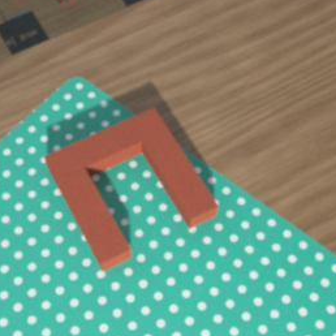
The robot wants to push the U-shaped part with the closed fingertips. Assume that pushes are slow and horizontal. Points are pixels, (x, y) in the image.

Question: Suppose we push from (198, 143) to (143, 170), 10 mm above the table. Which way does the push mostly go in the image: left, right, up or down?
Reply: left

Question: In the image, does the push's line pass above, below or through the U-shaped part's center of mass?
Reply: Through it

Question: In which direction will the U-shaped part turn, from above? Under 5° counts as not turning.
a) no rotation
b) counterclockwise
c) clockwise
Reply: a
